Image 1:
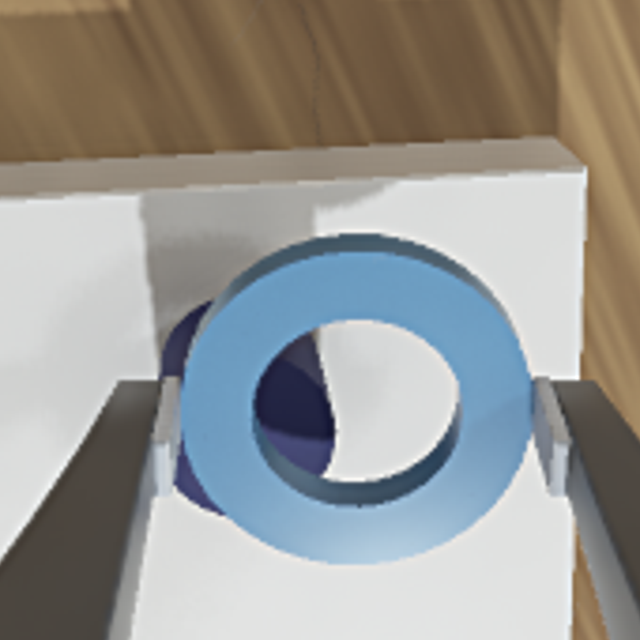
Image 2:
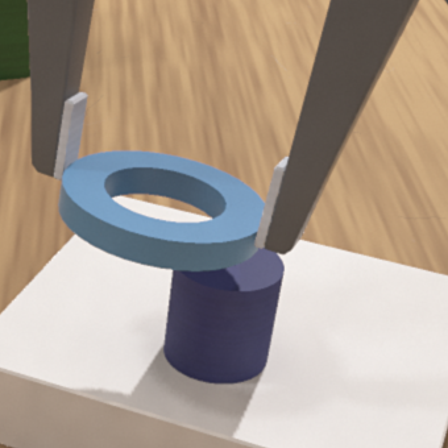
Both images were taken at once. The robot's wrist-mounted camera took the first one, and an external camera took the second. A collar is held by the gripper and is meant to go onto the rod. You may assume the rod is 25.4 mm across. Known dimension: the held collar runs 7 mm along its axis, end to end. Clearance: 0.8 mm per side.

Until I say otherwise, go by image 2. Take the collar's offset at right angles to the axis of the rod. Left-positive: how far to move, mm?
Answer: -17 mm
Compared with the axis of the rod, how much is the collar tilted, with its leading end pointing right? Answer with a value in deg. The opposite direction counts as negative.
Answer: -5
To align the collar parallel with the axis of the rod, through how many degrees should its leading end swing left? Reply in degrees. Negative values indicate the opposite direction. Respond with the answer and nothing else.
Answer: -5
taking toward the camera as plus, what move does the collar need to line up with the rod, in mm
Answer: -6 mm
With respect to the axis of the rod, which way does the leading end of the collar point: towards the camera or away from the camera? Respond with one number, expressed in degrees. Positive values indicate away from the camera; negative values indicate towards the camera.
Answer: -3
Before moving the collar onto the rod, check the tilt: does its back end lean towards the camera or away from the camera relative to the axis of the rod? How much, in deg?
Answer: away, 3 deg
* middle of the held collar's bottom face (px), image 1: (355, 393)
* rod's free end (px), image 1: (246, 437)
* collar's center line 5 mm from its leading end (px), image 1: (356, 410)
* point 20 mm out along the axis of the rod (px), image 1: (252, 500)
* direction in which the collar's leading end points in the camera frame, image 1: [0.00, -0.42, 0.91]
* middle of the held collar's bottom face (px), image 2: (159, 221)
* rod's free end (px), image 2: (229, 262)
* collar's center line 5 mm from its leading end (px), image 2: (163, 200)
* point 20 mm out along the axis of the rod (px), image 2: (241, 182)
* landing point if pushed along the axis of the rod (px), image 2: (154, 267)
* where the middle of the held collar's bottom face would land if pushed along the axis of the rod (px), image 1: (346, 361)
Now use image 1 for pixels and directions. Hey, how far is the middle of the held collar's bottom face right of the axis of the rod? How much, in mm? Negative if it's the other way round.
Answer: +16
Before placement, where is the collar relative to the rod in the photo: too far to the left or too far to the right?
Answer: It's too far to the right.
